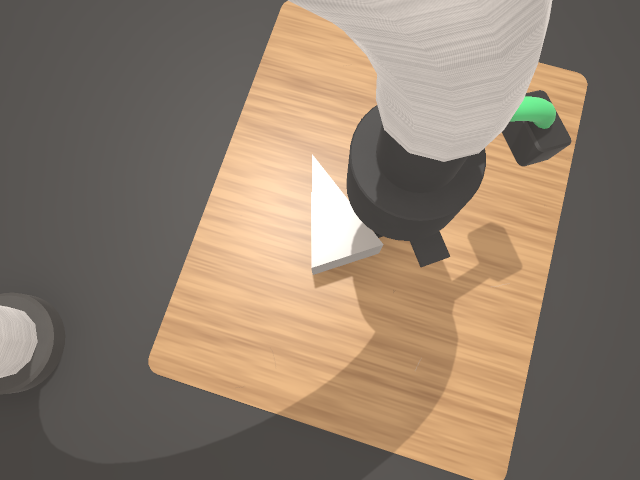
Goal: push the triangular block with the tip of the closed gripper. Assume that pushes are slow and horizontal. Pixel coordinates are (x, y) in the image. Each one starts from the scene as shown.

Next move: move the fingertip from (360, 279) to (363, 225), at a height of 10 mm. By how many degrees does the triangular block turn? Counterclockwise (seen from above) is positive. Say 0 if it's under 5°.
28

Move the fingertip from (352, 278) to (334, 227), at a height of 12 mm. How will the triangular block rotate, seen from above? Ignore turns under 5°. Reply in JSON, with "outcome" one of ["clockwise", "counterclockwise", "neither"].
{"outcome": "neither"}

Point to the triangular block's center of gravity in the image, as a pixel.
(334, 226)

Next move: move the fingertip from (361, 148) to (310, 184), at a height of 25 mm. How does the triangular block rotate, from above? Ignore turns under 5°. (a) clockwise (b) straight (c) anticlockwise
c

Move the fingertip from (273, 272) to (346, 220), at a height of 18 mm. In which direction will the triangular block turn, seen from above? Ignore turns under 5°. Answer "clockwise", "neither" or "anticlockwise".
anticlockwise

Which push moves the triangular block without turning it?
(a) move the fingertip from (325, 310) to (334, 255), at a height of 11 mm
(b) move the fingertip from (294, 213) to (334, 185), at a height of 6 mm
(a)

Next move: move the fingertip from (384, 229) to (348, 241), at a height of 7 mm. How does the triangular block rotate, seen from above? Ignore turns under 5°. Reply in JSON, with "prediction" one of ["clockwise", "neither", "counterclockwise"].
{"prediction": "clockwise"}

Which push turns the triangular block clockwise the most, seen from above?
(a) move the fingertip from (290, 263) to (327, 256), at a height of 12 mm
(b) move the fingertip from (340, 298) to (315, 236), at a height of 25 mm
(b)

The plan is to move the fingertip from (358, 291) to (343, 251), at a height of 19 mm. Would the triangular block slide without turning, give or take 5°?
Yes
